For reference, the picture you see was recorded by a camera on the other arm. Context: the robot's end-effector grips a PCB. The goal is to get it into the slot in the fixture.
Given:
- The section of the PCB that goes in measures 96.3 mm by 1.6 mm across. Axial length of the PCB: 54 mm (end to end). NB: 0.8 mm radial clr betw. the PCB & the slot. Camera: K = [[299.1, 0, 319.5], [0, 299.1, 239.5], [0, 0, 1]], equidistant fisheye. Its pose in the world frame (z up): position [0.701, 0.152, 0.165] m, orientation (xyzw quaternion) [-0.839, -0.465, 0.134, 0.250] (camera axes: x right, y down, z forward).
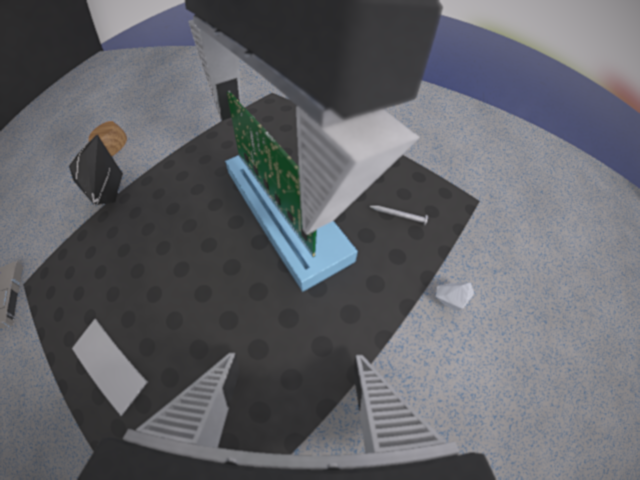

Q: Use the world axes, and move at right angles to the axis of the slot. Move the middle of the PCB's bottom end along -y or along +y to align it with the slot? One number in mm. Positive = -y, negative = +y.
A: 2.3
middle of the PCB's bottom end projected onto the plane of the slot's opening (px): (273, 212)
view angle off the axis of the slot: 39°
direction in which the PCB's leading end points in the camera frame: [-0.04, 0.53, 0.85]
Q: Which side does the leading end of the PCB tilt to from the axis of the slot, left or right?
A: left
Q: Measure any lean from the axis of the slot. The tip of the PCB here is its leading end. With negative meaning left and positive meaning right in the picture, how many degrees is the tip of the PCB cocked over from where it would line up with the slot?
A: -2°
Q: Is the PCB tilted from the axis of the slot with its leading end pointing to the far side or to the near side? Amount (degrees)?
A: 1° to the far side
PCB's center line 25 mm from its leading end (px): (267, 170)
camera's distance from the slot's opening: 19.6 cm
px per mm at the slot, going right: 1.5
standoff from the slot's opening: 12.7 mm
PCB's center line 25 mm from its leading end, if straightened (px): (266, 170)
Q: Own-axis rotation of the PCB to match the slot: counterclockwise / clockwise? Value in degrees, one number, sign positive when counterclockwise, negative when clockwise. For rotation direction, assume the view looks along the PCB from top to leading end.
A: -2
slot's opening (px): (269, 211)
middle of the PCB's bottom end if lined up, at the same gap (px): (266, 199)
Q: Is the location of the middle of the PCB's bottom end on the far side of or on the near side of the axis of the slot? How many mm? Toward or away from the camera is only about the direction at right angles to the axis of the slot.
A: 0.9 mm to the near side
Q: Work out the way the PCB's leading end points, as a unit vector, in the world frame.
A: [-0.03, -0.02, -1.00]
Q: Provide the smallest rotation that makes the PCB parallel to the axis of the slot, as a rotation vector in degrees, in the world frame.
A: [1, -2, 0]
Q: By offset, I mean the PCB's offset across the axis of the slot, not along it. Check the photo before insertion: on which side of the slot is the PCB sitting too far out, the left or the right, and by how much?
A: The right, 2.7 mm
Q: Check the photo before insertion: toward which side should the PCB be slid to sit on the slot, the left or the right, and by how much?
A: The left, 2.7 mm
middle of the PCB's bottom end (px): (271, 199)
